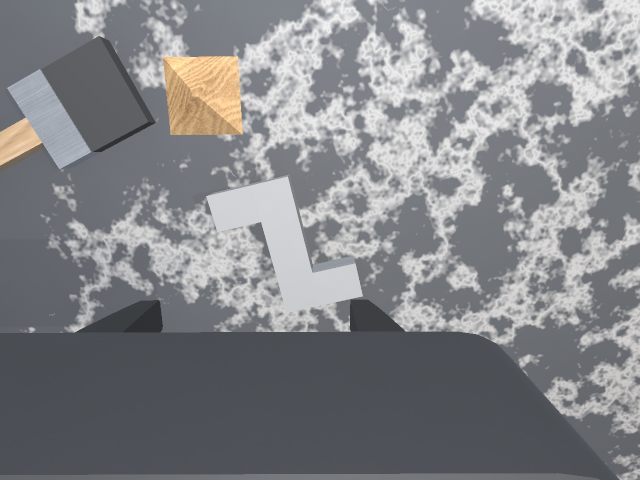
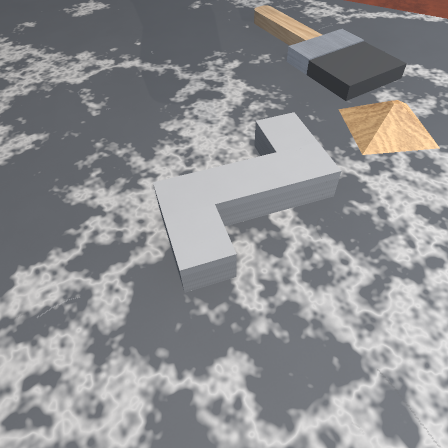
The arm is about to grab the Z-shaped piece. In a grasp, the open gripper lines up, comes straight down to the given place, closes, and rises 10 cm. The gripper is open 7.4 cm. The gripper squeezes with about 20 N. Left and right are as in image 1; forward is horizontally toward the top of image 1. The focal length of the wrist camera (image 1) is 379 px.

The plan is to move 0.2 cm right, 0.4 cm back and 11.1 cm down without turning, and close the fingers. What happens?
The fingers miss it, and close on air.

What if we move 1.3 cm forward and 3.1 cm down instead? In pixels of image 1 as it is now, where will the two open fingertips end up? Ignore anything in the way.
(185, 258) and (345, 257)

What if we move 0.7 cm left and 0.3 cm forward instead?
(142, 307) and (332, 306)
